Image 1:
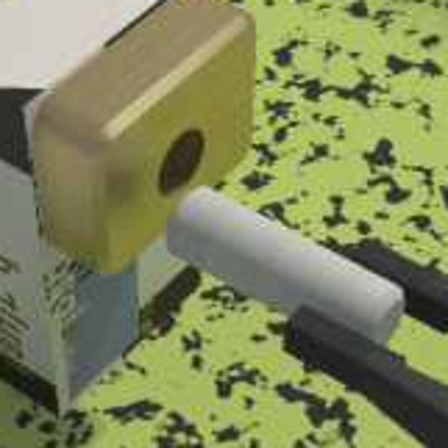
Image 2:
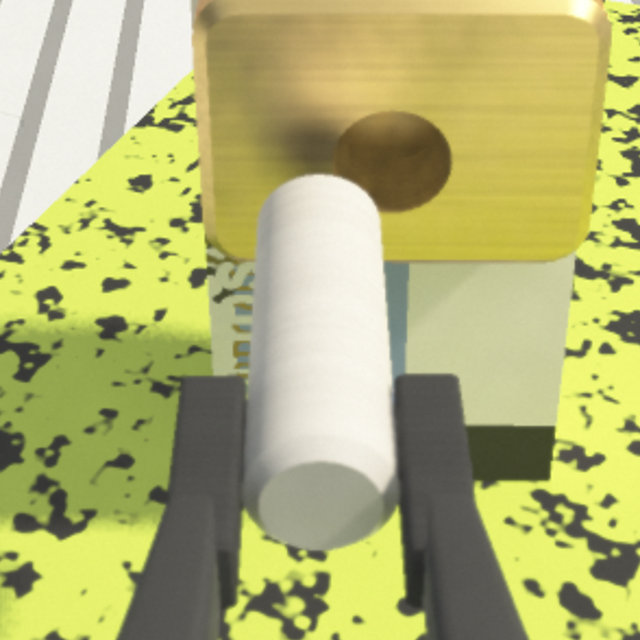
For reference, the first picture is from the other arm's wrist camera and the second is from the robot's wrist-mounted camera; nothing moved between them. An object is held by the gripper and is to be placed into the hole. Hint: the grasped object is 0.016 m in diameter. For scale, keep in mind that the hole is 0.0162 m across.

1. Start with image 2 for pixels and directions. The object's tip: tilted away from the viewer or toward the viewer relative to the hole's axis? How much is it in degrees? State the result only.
0°
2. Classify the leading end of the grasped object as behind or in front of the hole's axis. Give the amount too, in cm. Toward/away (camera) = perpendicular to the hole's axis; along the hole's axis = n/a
behind, 0.34 cm
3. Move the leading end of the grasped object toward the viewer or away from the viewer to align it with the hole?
toward
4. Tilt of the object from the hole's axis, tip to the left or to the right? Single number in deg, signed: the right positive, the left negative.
-1
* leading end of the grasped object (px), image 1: (183, 217)
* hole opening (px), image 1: (181, 163)
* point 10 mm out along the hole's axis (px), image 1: (218, 183)
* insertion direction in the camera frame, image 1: [-0.78, -0.50, 0.38]
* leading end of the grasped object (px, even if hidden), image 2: (318, 219)
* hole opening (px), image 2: (392, 163)
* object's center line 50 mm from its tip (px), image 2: (320, 501)
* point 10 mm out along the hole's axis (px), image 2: (394, 204)
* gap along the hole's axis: 0.83 cm
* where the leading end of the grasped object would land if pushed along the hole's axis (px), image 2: (319, 185)
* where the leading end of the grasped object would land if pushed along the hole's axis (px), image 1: (152, 200)
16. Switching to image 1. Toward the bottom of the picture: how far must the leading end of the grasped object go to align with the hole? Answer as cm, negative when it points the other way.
-0.98
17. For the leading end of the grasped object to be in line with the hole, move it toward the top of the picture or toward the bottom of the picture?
up
